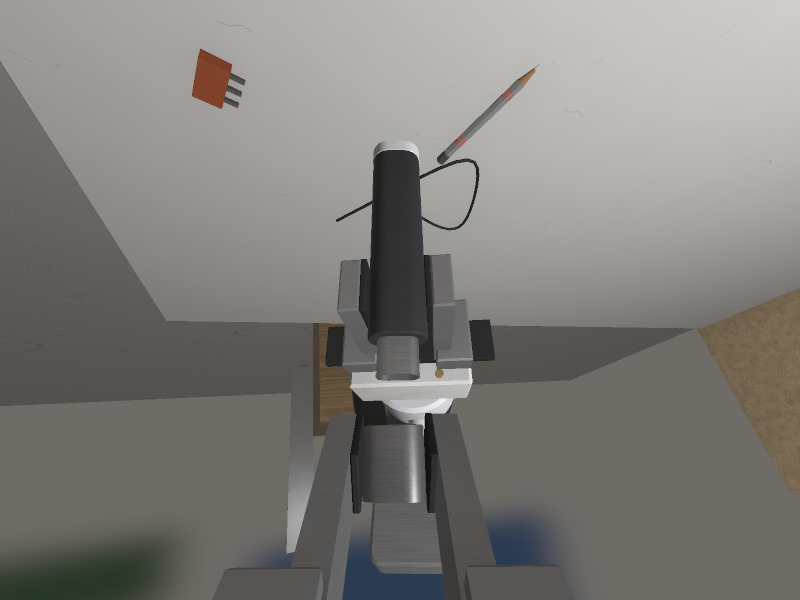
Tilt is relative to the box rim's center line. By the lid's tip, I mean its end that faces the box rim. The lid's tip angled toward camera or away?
toward
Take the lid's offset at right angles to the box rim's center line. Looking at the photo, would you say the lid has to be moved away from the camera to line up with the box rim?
No
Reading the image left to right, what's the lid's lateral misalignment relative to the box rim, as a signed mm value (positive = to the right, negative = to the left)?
-2 mm
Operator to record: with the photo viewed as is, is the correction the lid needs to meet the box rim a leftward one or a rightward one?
Rightward
